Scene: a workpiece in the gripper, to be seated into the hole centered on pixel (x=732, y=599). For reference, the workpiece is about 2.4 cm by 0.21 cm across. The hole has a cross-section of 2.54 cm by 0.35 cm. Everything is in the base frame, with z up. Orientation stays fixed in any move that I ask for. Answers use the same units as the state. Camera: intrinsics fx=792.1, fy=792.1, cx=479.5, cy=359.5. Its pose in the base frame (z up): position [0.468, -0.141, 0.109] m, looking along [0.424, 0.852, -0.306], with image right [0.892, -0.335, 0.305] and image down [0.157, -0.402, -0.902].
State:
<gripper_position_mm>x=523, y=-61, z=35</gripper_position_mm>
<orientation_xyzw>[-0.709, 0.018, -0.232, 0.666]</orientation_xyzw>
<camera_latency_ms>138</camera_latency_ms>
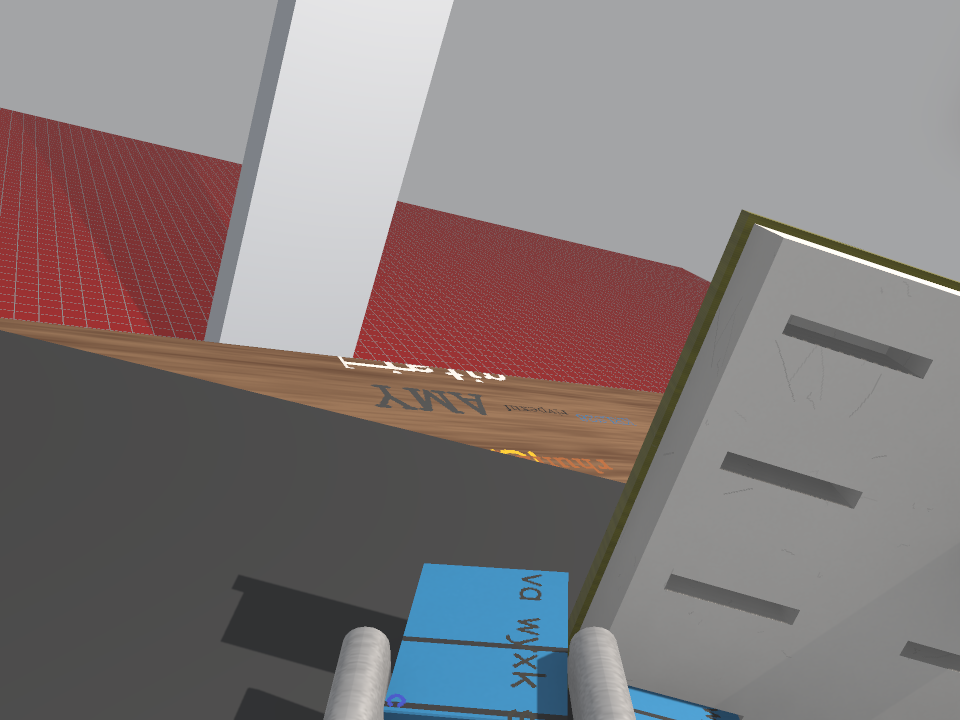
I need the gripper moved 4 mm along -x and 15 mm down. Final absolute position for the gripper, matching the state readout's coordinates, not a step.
x=519, y=-61, z=20

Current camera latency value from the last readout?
138 ms
